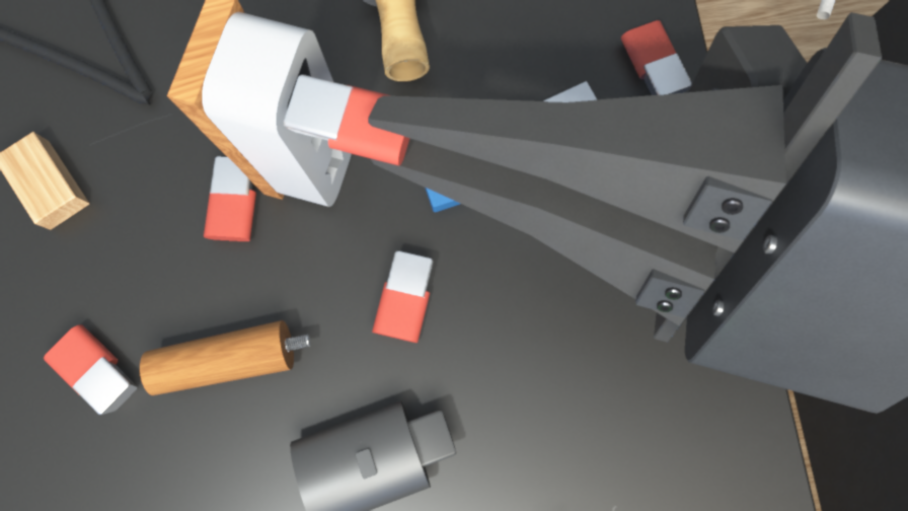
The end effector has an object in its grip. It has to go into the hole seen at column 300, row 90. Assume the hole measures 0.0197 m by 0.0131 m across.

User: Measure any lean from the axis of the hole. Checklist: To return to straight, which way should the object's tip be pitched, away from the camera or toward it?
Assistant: The tip should be pitched 2° toward the camera.
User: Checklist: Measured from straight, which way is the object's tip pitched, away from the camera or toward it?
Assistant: The tip is pitched 2° away from the camera.
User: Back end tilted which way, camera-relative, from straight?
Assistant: Toward the camera.
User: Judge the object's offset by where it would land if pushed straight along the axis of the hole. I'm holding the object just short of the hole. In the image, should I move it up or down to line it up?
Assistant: up
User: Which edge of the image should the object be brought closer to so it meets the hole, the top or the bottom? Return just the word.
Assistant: top
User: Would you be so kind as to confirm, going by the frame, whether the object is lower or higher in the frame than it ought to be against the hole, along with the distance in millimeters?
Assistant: Lower, 5 mm
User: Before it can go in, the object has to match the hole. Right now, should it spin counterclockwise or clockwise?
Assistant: clockwise
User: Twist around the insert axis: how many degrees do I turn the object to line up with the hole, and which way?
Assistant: 4°, clockwise
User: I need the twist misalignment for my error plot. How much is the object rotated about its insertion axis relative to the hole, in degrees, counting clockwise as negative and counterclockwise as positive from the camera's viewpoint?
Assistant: 4°
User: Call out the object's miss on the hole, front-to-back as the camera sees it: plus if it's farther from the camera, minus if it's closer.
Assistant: -16 mm
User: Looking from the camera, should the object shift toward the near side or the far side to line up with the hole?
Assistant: Far side
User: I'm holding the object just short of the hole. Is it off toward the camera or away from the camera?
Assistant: It's off toward the camera.
